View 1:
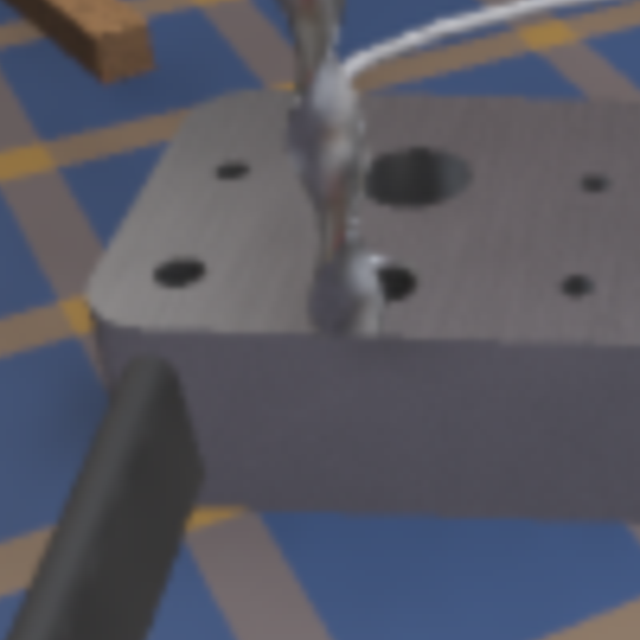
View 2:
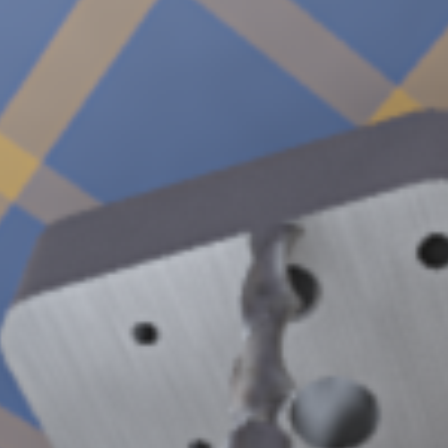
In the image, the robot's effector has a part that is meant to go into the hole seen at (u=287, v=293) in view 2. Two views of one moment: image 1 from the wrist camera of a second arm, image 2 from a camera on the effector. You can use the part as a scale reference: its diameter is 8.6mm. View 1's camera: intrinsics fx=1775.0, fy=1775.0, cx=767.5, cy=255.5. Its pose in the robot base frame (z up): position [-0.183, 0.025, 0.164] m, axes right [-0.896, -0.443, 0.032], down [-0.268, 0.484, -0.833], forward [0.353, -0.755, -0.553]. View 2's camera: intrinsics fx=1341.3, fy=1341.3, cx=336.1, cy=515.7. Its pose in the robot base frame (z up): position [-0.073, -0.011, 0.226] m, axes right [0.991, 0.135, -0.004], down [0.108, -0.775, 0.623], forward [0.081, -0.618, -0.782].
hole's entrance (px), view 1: [378, 279]
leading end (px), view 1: [347, 326]
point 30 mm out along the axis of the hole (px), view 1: [354, 54]
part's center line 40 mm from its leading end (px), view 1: [309, 7]
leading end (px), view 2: [276, 235]
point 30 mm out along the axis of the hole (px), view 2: [280, 402]
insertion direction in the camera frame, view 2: [0.00, -0.62, 0.78]
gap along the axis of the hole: 0.2 mm
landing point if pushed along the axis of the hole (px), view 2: [276, 235]
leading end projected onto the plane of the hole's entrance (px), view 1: [347, 327]

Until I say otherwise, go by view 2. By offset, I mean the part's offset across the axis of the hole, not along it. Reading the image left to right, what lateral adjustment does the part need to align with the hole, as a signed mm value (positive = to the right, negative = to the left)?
+2.4 mm

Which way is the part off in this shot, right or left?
It's off to the left.

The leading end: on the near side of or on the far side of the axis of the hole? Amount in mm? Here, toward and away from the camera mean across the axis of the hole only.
near side, 9.7 mm
